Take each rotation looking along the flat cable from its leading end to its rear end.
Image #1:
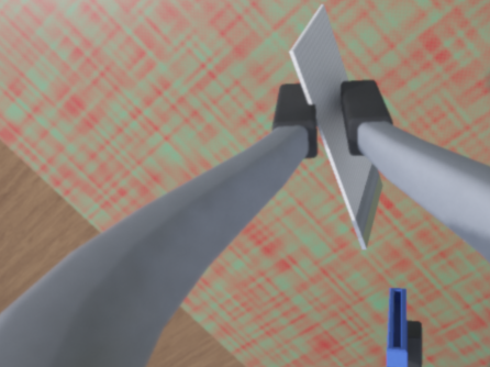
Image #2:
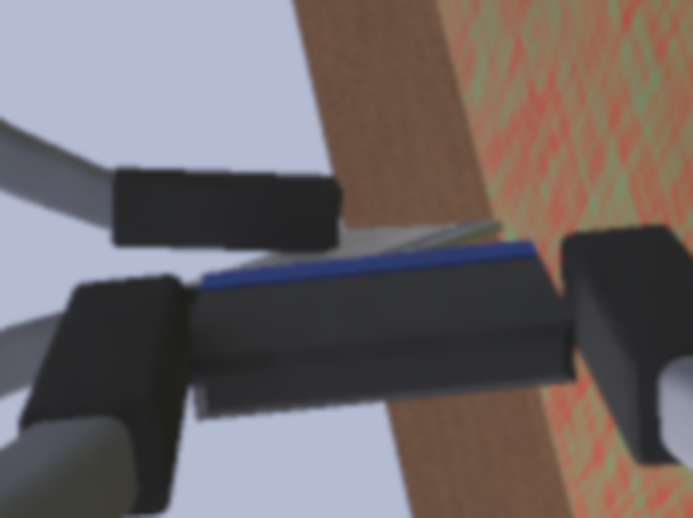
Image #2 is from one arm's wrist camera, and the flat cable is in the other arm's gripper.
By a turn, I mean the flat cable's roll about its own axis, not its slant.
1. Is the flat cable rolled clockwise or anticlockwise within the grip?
Anticlockwise
